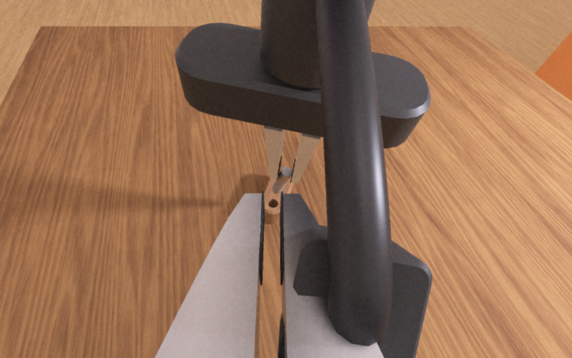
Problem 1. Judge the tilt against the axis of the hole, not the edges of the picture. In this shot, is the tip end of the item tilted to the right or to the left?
It's tilted to the left.
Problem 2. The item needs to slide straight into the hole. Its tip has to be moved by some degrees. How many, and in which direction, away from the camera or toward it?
8.4 degrees, toward the camera.
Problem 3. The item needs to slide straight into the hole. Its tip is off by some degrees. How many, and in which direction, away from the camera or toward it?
8.4 degrees, away from the camera.
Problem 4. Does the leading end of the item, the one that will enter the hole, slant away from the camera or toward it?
away
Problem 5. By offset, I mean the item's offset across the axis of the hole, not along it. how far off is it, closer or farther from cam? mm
farther, 5.6 mm
